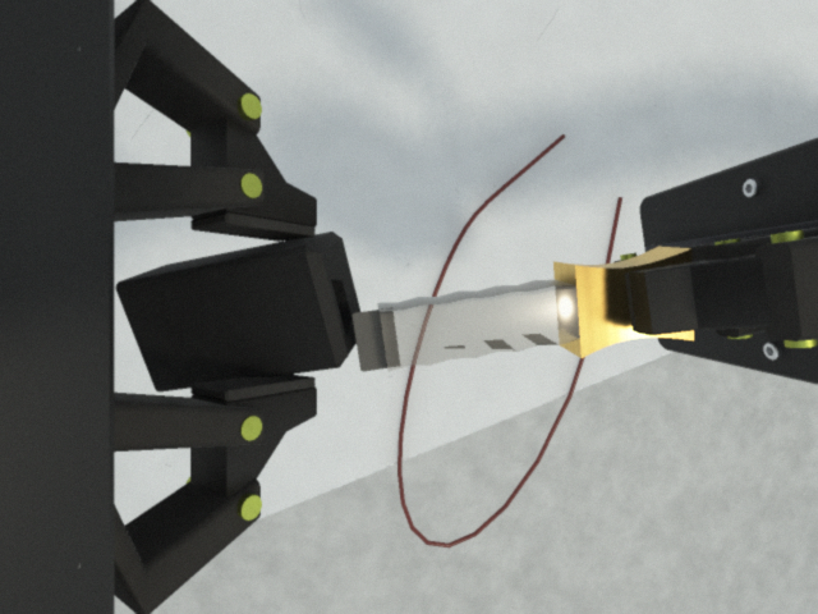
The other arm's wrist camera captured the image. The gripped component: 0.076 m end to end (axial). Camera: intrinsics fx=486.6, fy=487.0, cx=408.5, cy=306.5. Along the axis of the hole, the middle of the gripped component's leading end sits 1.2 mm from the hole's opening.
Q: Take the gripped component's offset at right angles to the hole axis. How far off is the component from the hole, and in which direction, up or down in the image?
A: 8.2 mm down
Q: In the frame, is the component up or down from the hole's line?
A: It's down from the line in the frame.
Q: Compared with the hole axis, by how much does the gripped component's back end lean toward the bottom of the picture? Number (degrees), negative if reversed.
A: +0.6
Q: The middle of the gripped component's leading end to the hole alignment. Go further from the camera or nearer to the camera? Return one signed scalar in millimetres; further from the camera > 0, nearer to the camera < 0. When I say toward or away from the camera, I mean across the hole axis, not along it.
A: -1.5
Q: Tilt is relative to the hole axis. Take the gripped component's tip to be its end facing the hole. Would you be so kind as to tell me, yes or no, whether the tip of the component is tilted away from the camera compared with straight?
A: No
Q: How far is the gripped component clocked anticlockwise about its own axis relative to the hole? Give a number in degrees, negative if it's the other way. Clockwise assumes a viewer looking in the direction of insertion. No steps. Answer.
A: -6.0
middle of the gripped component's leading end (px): x=356, y=339
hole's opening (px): x=343, y=304
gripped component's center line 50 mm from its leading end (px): x=571, y=307
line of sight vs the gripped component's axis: 88.0°
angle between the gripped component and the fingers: 2.9°
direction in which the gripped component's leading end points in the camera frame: [-0.99, 0.14, -0.08]
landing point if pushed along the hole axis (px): x=351, y=340
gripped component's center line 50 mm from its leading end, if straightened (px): x=590, y=305
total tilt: 17.0°
